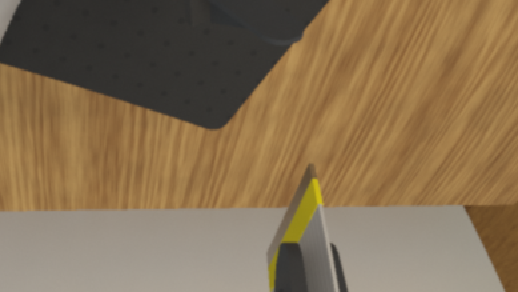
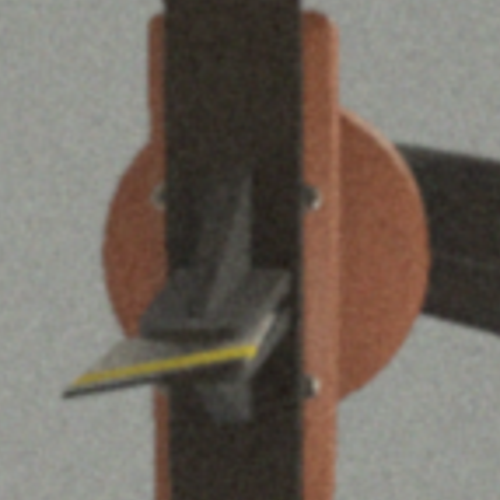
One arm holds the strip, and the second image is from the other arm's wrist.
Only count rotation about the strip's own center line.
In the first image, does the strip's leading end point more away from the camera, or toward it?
Away
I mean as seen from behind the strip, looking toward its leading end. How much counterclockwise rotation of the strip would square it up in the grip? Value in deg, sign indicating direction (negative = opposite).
+12
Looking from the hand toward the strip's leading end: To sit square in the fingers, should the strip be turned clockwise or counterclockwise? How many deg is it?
12 degrees counterclockwise
